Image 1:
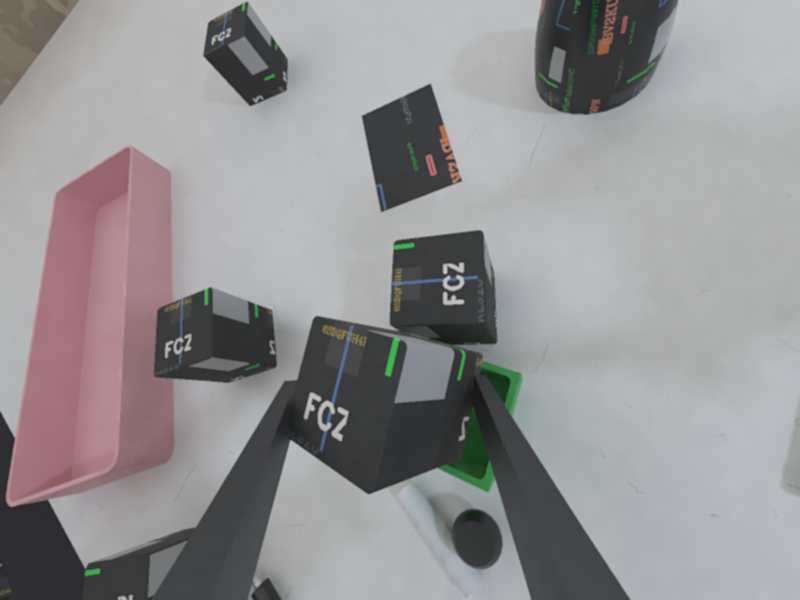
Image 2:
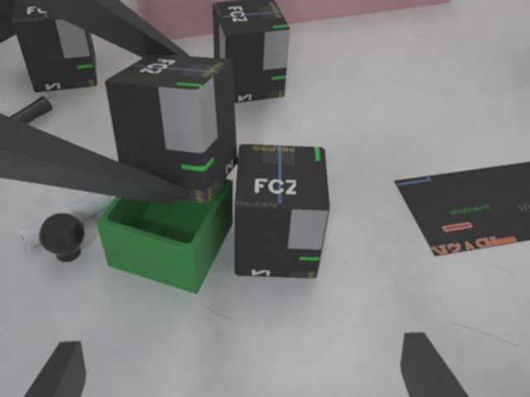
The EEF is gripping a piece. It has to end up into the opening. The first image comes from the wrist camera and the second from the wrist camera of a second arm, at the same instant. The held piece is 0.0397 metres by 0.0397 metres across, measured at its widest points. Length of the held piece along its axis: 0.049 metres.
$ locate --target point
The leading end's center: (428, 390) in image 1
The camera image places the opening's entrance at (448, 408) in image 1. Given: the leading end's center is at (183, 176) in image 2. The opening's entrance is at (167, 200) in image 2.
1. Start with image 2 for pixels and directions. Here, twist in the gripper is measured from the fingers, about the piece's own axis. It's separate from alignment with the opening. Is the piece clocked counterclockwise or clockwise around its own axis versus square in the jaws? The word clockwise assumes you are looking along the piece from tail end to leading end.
clockwise
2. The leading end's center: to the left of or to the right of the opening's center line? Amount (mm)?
8 mm right
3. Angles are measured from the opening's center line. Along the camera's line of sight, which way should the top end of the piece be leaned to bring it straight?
Toward the camera
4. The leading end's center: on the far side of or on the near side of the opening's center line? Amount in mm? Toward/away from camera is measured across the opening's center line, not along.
5 mm to the far side
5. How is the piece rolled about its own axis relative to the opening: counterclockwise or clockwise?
counterclockwise
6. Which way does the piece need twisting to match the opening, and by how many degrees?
Clockwise, 2°
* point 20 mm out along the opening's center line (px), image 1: (437, 409)
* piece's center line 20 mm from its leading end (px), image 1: (398, 391)
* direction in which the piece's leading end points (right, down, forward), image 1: [0.59, 0.20, 0.78]
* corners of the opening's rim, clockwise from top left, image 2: (147, 160), (225, 182), (190, 245), (105, 219)
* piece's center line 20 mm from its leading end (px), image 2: (178, 135)
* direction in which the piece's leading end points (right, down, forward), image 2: [0.02, 0.86, 0.50]
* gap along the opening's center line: 9 mm
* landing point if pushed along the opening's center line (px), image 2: (184, 190)
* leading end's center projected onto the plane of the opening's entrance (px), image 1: (433, 390)
